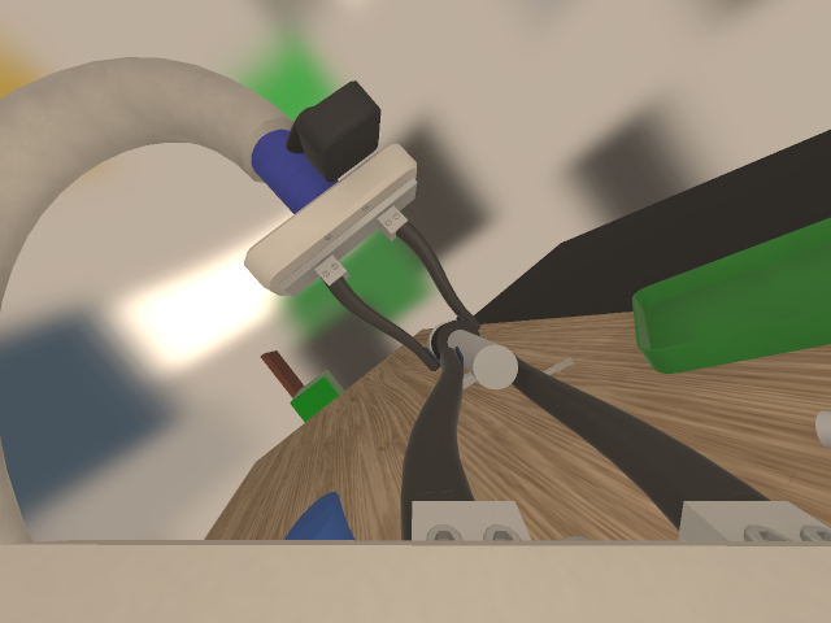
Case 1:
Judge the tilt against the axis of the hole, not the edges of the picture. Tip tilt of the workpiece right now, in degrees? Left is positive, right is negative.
-6°

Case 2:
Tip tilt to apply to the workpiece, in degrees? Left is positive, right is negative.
+6°

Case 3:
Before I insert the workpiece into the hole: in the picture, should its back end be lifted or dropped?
Lifted

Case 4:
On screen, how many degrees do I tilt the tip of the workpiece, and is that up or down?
8°, down
